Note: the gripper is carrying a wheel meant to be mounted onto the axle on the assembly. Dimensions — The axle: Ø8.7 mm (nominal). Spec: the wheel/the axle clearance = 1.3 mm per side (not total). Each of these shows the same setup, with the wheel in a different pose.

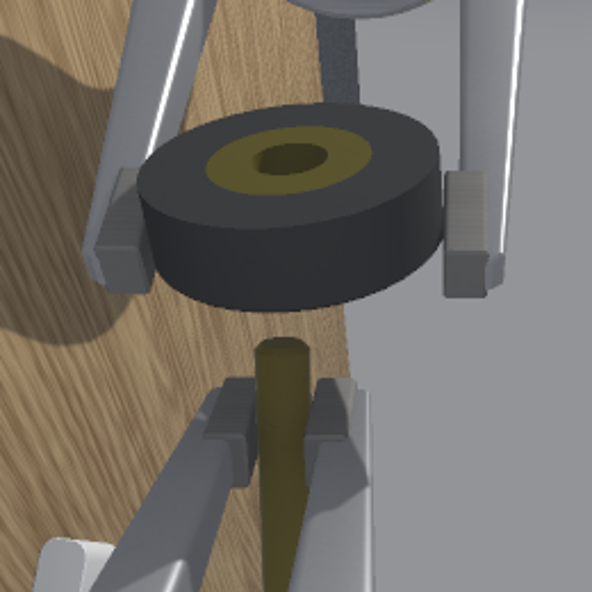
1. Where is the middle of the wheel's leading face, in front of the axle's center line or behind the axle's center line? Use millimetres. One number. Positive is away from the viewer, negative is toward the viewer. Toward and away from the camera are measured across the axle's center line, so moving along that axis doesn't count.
-2.0

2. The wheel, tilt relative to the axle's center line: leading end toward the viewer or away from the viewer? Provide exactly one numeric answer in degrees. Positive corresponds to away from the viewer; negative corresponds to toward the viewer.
17

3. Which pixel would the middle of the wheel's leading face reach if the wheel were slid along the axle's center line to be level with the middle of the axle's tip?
[303, 345]

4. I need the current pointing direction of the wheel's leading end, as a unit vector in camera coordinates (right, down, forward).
[0.07, 0.84, 0.54]

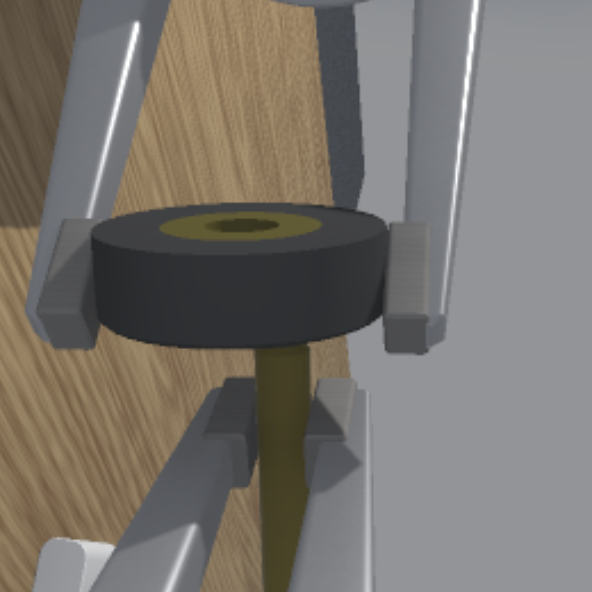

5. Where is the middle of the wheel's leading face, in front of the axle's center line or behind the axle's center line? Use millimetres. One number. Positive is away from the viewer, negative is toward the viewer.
-0.9

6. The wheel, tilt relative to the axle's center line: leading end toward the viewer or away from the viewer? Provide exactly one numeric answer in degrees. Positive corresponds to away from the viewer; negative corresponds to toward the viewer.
0

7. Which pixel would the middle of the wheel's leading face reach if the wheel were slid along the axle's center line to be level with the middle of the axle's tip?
[246, 345]

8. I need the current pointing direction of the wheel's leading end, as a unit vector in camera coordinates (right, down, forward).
[-0.01, 0.96, 0.27]

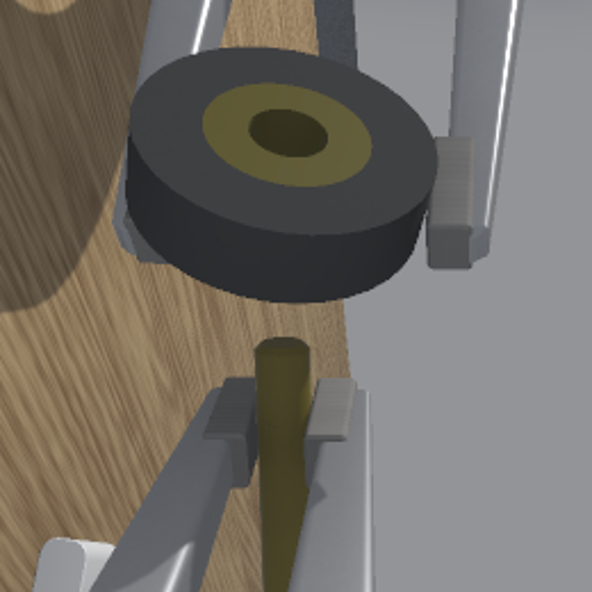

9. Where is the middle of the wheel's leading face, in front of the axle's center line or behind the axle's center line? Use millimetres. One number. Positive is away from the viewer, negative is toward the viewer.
-1.8

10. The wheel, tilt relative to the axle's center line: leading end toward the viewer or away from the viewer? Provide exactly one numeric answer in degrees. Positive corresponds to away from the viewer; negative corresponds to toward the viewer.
30

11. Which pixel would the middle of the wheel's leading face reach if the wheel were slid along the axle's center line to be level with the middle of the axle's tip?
[280, 345]

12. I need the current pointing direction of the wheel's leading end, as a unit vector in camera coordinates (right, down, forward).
[-0.23, 0.69, 0.68]

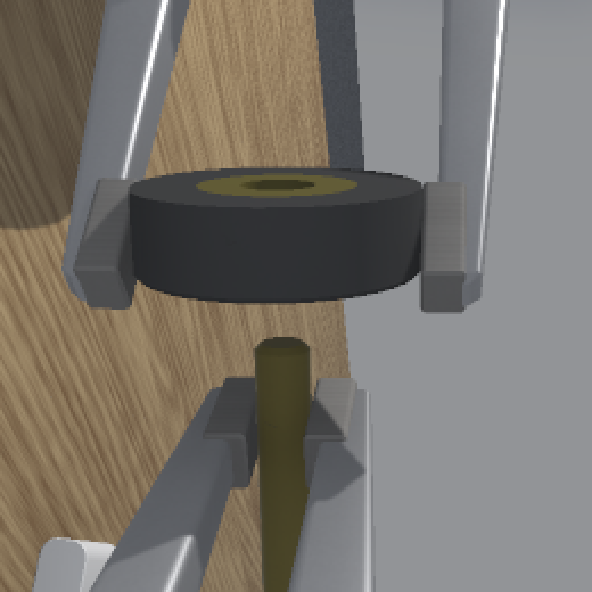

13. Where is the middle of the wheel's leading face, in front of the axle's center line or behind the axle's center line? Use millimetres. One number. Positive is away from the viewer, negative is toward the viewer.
0.0

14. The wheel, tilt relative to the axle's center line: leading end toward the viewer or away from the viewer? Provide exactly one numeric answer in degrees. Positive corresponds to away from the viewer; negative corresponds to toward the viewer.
0

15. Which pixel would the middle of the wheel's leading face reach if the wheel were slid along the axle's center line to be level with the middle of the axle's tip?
[282, 342]

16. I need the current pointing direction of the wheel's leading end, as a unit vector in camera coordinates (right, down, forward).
[-0.01, 0.96, 0.27]

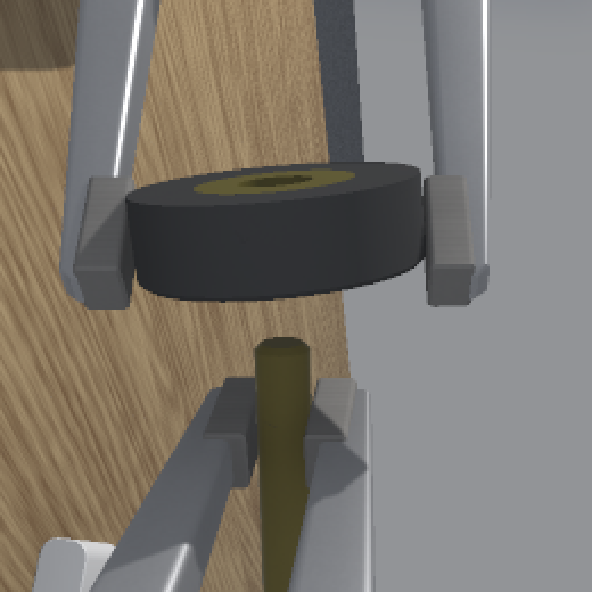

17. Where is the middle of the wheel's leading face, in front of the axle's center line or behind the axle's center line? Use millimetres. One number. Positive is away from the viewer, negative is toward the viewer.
-1.4

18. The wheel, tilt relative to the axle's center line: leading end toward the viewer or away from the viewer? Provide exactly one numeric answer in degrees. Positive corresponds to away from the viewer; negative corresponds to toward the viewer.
-1

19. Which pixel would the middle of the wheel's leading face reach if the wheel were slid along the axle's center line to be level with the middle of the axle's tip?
[286, 344]

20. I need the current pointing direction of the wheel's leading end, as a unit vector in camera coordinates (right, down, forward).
[0.07, 0.96, 0.26]

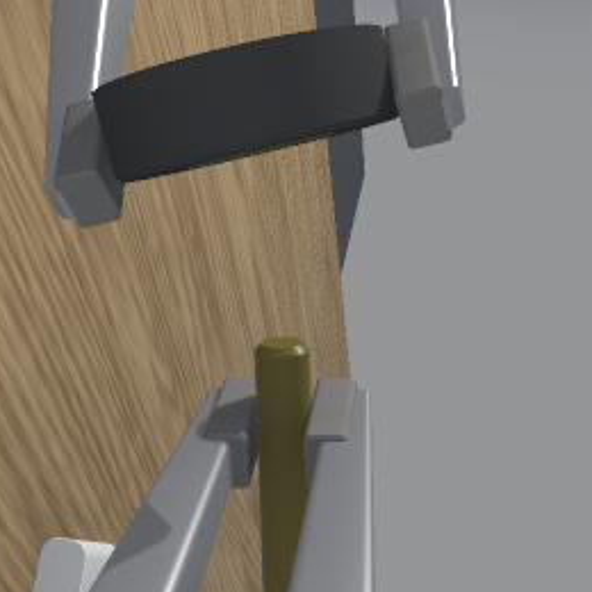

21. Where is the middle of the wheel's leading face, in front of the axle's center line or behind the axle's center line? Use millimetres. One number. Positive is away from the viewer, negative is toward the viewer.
1.5

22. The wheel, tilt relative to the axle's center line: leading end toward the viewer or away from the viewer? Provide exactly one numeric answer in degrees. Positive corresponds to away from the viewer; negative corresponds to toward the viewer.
-8

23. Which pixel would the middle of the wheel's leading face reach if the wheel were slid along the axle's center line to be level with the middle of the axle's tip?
[268, 340]

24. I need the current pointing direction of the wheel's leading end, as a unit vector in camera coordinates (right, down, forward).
[0.23, 0.96, 0.16]

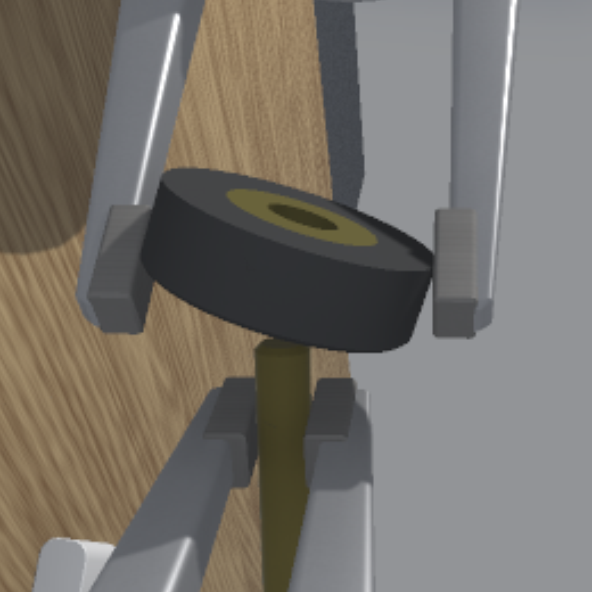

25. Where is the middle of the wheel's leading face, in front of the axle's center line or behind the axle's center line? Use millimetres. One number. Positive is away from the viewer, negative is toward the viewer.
1.9

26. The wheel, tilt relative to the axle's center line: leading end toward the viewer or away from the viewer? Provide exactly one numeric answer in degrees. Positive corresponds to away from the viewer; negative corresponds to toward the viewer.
3

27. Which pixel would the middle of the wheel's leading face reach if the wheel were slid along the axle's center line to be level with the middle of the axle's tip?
[279, 339]

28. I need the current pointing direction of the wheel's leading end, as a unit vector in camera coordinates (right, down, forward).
[-0.32, 0.91, 0.26]

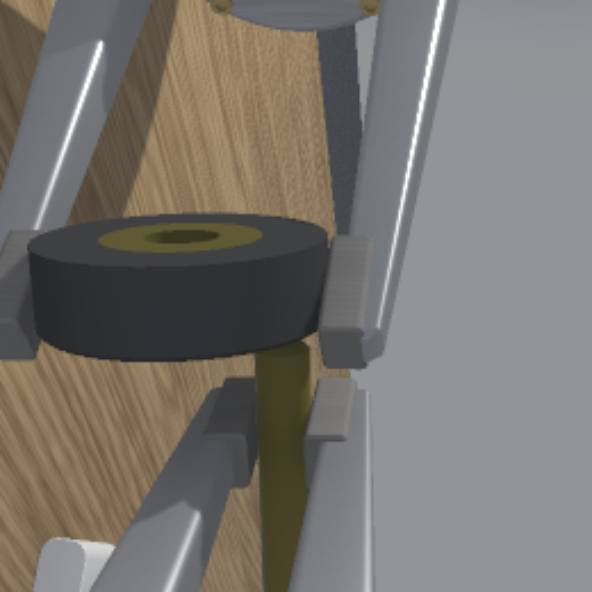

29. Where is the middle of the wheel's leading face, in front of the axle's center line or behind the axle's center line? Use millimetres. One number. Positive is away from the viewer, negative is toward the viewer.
-0.7

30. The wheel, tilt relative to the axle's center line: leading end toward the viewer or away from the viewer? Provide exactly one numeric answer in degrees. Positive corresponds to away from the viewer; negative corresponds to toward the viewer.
0

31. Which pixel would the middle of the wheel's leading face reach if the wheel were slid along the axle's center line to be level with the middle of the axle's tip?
[188, 347]

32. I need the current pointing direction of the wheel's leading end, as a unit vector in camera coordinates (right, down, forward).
[0.00, 0.96, 0.26]
